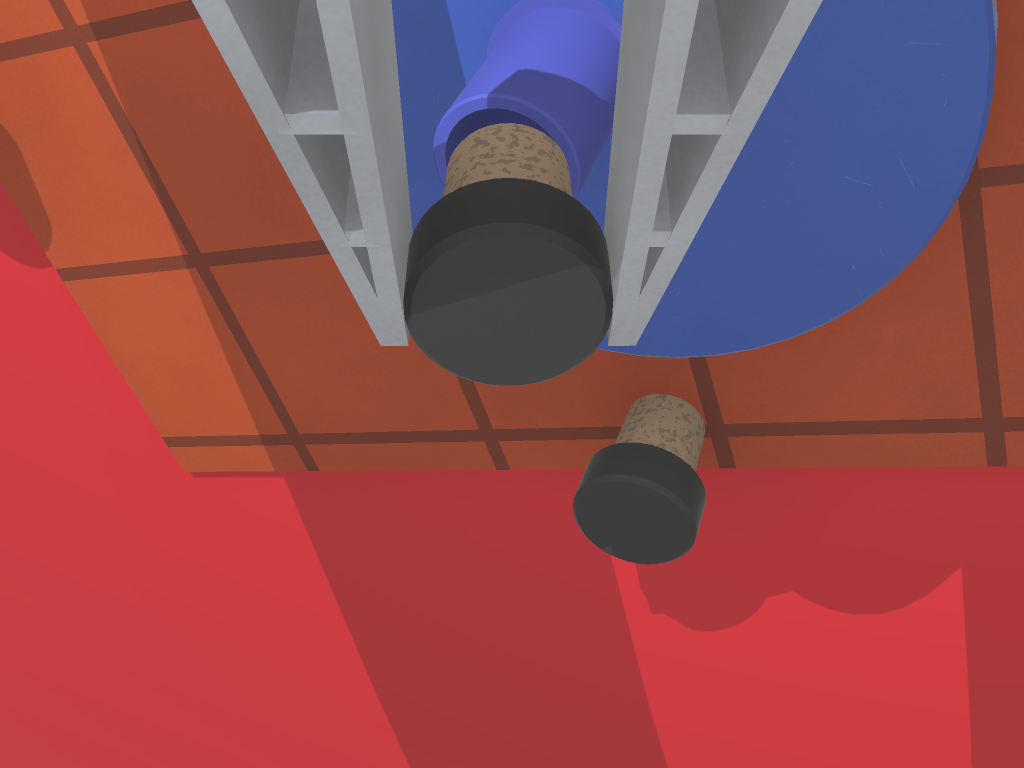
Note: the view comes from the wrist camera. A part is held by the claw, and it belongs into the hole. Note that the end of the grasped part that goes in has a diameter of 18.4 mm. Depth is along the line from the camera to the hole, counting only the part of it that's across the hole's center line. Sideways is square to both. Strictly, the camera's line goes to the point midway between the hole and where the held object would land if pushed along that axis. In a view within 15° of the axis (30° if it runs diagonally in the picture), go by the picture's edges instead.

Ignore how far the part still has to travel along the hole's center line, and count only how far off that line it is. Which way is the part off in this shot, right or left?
It's off to the right.
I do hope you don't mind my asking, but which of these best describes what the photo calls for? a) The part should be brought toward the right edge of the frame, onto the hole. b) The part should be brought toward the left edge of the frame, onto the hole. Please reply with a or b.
b
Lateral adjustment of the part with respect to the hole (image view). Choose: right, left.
Left
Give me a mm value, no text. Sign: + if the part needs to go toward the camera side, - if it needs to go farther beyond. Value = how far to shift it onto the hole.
-4.5
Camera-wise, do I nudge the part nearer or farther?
farther
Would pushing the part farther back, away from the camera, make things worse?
No
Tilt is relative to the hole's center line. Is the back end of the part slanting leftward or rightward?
It slants rightward.
